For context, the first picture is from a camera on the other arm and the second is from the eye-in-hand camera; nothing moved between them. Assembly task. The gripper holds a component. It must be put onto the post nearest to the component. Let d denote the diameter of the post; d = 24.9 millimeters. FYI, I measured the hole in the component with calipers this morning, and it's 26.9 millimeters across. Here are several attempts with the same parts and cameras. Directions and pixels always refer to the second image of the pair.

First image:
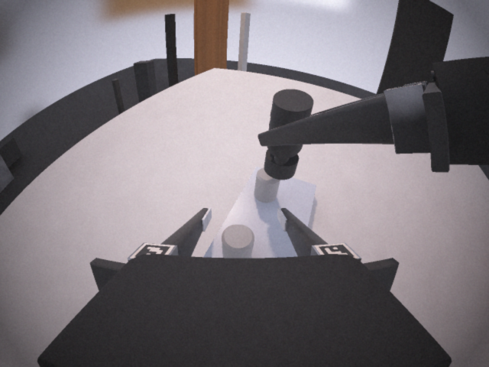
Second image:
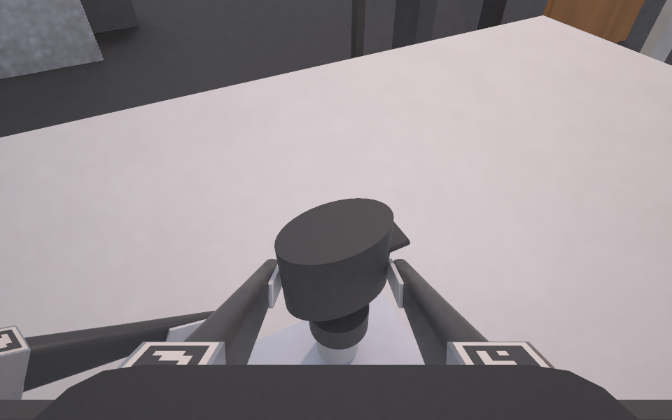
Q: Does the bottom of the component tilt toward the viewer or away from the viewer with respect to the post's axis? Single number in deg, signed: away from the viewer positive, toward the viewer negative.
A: 1

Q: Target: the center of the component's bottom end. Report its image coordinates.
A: [338, 322]

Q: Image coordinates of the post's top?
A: [337, 317]

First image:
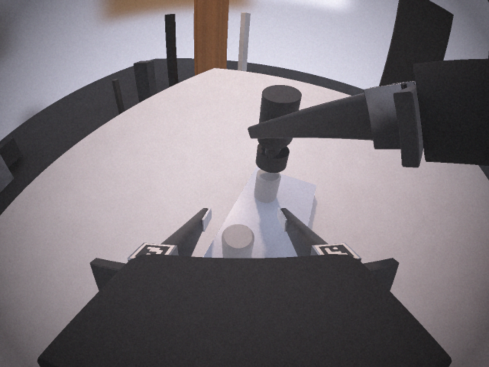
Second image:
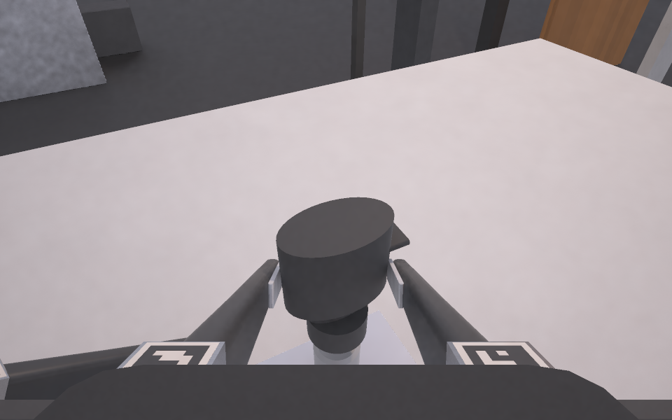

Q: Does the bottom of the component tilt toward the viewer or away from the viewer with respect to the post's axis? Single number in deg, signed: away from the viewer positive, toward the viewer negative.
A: 0

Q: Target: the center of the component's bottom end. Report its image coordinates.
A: [336, 327]

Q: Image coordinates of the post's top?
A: [336, 341]

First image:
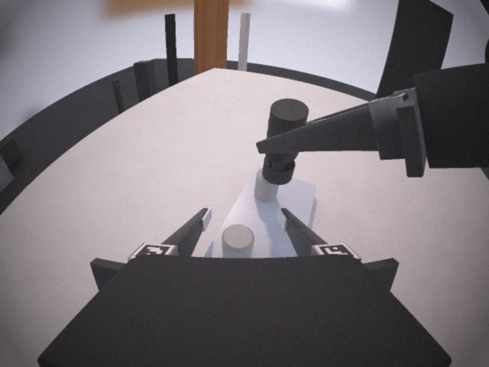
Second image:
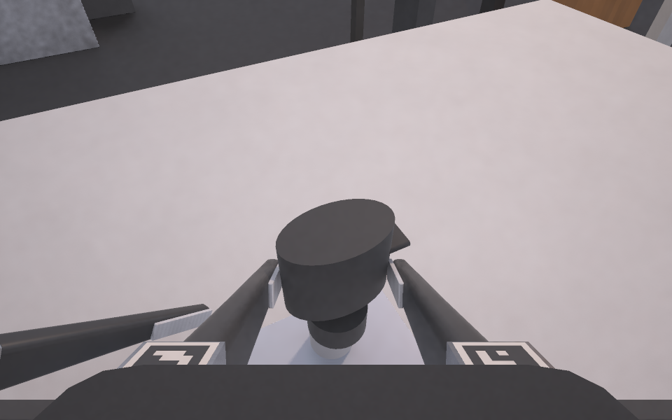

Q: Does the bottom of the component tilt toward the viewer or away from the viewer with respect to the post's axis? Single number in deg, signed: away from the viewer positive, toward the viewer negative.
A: 0

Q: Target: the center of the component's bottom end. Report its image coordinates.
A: [336, 321]

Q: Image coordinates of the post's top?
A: [331, 311]
